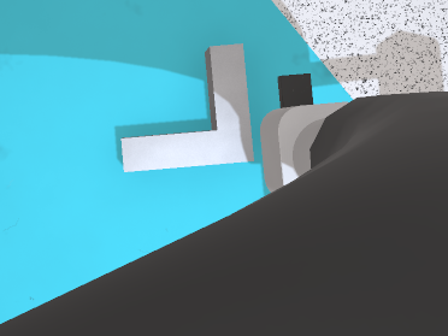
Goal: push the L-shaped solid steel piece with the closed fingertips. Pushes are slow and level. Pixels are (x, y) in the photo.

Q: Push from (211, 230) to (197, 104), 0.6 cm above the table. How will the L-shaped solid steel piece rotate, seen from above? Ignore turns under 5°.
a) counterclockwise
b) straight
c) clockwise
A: b
